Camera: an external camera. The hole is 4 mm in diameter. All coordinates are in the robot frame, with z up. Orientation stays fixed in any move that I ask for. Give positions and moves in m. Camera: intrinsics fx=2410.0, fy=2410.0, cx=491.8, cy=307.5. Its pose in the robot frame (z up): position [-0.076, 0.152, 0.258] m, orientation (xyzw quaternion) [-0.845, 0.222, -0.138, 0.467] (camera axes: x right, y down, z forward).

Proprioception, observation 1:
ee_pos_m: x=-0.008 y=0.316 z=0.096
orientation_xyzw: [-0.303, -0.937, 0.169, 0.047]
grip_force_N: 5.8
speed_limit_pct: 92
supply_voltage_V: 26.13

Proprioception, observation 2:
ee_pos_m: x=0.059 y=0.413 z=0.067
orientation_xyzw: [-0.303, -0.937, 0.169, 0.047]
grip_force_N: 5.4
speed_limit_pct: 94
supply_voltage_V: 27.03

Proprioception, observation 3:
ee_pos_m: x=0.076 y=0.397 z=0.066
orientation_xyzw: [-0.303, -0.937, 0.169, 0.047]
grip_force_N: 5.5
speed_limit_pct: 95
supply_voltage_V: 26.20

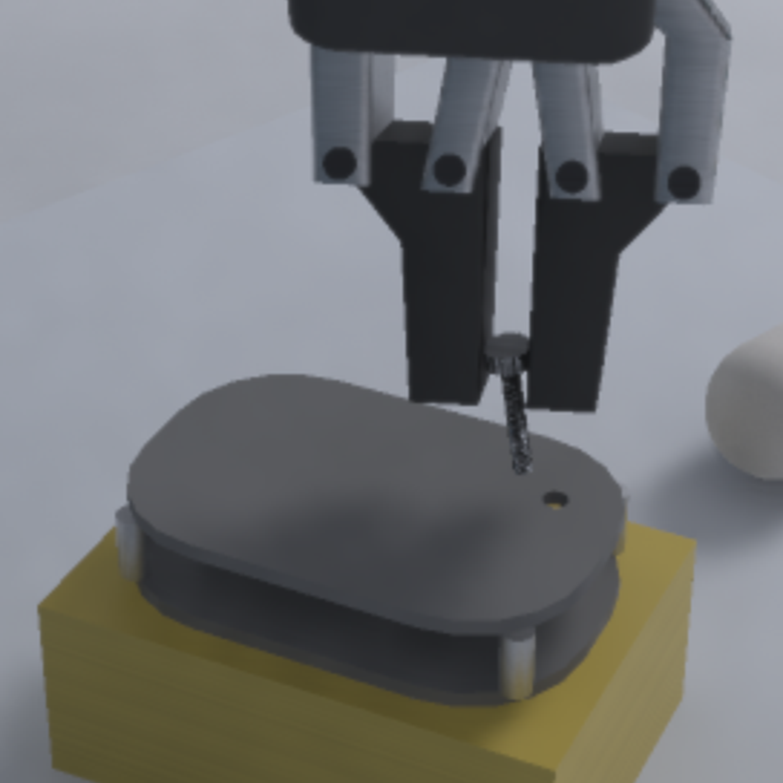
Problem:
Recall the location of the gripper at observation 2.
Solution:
x=0.059 y=0.413 z=0.067

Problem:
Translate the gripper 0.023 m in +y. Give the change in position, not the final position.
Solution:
x=0.000 y=0.023 z=0.000
